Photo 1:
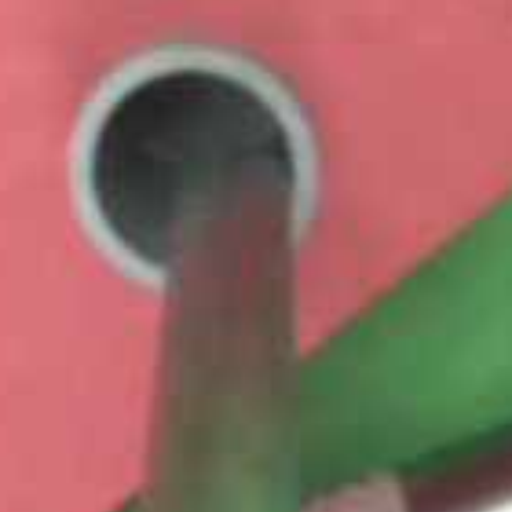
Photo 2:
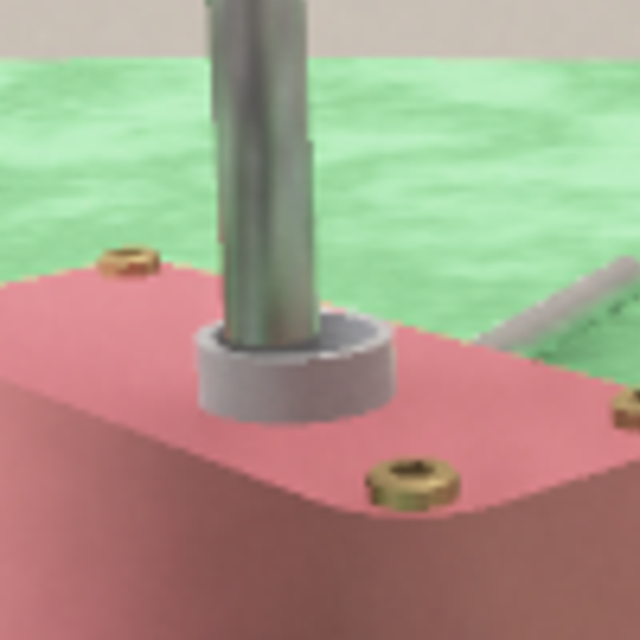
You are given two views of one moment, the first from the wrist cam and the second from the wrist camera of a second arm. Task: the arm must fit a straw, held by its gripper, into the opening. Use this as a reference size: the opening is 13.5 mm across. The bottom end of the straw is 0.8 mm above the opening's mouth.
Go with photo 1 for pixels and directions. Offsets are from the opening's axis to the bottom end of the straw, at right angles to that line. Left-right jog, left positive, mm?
2.6 mm
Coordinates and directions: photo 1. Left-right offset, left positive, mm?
-2.6 mm
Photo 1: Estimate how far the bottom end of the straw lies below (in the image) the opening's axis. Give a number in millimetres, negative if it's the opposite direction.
1.8
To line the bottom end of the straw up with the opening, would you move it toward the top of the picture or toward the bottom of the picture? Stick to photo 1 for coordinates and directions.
Up
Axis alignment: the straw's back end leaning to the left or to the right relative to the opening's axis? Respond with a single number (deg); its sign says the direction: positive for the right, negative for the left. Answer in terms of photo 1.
0
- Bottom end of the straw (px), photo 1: [233, 202]
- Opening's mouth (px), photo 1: [193, 173]
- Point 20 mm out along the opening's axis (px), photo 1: [185, 250]
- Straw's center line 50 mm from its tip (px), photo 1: [222, 434]
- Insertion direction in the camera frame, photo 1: [-0.06, -0.45, 0.89]
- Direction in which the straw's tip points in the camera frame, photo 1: [-0.06, -0.45, 0.89]
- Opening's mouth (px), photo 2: [294, 333]
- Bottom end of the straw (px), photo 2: [271, 332]
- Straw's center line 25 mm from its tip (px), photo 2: [256, 22]
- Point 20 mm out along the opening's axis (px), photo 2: [283, 90]
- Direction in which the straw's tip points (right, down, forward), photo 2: [0.06, 0.96, 0.28]
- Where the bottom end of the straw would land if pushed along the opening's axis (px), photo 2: [272, 342]
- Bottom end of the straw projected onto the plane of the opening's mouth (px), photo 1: [233, 199]
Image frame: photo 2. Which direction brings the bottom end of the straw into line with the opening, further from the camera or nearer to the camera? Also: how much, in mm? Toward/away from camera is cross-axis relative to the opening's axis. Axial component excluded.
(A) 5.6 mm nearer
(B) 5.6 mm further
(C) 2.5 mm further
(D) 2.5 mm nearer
C
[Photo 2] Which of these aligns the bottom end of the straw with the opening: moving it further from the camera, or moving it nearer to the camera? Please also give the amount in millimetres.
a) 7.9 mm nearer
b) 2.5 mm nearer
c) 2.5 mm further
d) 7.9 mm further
c
